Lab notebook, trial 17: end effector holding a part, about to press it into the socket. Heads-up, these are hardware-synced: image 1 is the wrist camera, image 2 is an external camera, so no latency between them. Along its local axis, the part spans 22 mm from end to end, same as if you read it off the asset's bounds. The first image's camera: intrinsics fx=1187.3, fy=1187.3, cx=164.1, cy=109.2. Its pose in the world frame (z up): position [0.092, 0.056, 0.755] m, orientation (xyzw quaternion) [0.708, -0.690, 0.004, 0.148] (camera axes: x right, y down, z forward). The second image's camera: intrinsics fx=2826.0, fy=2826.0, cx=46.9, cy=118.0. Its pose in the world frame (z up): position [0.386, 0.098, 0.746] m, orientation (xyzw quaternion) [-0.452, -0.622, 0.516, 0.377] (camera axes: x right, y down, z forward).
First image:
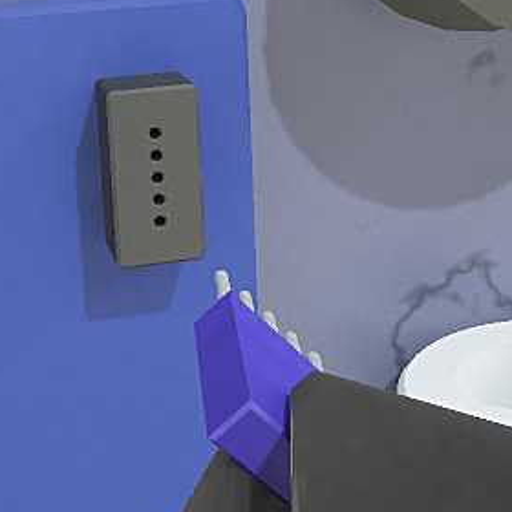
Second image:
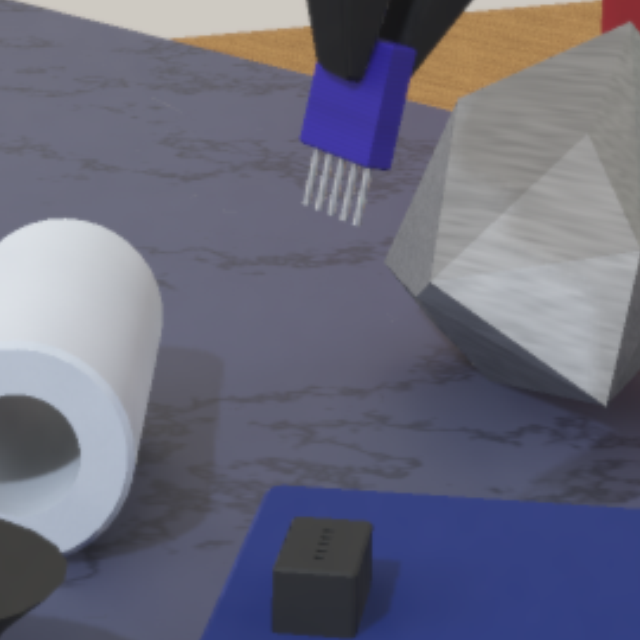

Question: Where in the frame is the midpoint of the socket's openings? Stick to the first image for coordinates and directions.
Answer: (157, 178)

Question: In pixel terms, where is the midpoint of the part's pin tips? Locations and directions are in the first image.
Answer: (267, 317)

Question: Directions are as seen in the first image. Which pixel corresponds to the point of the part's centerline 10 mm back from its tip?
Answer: (283, 384)

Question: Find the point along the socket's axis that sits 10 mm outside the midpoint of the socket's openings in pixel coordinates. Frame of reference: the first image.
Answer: (177, 203)

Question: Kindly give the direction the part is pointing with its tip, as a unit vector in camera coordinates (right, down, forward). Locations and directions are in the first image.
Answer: [-0.03, -0.30, 0.95]

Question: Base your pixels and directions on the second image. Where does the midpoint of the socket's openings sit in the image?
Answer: (323, 543)

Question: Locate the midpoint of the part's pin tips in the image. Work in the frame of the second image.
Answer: (331, 214)

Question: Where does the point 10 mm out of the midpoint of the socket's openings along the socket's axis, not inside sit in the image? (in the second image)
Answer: (325, 465)

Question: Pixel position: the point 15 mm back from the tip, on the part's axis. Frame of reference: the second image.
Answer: (357, 94)

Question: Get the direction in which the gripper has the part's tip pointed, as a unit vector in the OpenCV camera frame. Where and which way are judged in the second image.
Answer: [-0.20, 0.97, 0.14]

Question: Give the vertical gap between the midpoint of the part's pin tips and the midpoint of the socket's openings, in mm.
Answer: 41.5 mm

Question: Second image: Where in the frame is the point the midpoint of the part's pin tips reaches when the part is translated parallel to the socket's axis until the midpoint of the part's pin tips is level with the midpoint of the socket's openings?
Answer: (324, 543)

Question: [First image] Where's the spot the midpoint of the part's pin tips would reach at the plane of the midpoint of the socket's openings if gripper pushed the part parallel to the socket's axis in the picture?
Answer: (157, 177)

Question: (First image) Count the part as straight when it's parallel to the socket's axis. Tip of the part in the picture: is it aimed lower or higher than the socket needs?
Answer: higher

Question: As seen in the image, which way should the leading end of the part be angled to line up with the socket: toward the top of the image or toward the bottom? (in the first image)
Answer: bottom

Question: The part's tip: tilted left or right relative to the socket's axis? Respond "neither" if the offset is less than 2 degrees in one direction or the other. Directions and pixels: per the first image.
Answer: Right

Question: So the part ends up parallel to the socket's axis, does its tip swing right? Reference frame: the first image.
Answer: No

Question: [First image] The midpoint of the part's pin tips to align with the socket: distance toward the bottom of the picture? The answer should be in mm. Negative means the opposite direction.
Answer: 0.0

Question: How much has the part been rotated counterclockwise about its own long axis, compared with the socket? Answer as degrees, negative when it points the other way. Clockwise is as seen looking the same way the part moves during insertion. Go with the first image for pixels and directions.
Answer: 43.2

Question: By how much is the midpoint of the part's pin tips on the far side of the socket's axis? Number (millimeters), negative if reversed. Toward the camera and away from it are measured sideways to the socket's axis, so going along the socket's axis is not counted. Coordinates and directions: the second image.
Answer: 0.0
